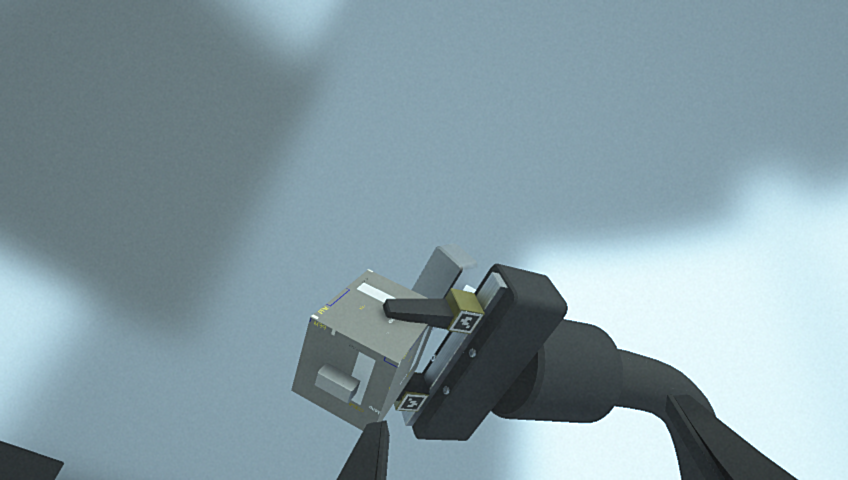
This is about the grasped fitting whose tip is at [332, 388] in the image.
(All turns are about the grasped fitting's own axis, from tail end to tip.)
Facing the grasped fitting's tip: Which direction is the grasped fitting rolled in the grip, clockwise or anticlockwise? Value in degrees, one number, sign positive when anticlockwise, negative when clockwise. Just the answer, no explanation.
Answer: 9
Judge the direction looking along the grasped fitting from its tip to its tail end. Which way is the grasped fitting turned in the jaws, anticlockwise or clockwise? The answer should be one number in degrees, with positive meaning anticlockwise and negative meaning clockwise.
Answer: 9
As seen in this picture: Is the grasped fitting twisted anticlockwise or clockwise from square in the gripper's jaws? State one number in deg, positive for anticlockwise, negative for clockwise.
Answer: 9
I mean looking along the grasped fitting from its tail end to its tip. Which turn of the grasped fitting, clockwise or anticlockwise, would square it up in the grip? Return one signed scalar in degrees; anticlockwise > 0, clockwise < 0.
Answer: 9
